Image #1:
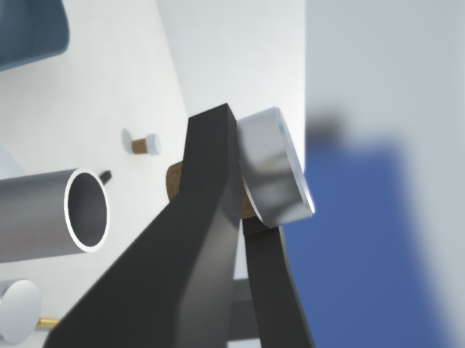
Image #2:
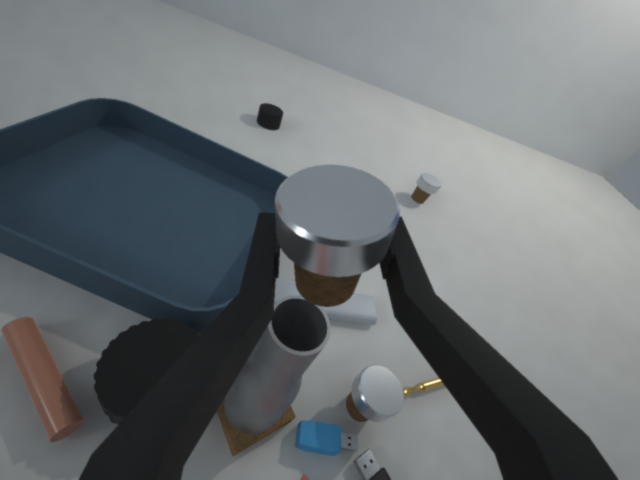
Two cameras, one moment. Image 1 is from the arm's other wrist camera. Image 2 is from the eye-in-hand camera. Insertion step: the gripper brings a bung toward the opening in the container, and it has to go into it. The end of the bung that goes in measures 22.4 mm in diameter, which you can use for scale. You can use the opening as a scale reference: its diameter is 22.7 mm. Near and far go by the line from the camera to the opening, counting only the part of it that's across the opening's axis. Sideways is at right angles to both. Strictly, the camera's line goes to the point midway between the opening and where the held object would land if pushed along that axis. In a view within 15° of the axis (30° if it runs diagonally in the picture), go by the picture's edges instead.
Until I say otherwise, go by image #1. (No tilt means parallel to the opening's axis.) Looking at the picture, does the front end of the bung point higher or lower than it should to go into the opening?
lower
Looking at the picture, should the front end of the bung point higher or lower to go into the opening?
higher
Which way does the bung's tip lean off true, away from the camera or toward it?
Away
